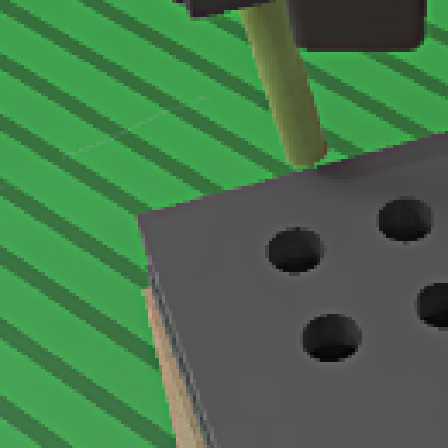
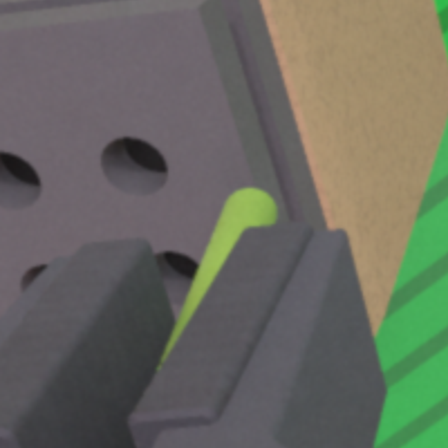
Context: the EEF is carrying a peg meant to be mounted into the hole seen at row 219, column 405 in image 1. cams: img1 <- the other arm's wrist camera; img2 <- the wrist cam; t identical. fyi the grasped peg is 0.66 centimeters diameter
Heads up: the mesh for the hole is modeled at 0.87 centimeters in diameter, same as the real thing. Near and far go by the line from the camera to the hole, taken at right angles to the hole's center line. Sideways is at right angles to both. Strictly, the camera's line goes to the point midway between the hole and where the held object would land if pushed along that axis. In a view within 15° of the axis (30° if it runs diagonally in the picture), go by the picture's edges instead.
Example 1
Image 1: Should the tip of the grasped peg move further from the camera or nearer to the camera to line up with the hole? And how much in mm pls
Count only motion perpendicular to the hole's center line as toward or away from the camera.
11.5 mm nearer
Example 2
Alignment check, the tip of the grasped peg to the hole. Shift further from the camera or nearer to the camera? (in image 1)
nearer
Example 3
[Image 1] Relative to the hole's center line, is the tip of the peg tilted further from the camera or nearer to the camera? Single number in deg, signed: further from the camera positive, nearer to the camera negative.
-12
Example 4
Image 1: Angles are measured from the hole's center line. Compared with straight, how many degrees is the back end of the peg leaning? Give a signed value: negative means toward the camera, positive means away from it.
+12°
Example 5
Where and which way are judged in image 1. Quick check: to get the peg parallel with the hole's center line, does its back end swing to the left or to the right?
right
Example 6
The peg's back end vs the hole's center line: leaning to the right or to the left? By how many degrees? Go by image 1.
10 deg left
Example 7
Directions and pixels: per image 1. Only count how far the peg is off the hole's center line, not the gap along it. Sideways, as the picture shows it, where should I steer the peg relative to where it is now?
Further right
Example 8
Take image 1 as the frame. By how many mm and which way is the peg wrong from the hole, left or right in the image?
14.0 mm left
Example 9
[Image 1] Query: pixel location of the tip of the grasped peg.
x=308, y=156
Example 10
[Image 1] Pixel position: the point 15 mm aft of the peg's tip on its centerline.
x=283, y=76
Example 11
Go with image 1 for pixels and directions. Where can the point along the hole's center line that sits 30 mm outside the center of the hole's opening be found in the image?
x=400, y=78
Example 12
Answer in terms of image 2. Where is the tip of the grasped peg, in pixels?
x=251, y=210
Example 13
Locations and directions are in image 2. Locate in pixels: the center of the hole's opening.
x=174, y=278
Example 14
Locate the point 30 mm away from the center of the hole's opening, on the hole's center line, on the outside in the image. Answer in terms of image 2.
x=78, y=412
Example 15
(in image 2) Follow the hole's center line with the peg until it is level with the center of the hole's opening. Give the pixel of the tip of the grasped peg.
x=258, y=200
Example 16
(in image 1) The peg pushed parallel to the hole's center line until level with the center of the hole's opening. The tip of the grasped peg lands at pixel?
x=309, y=168
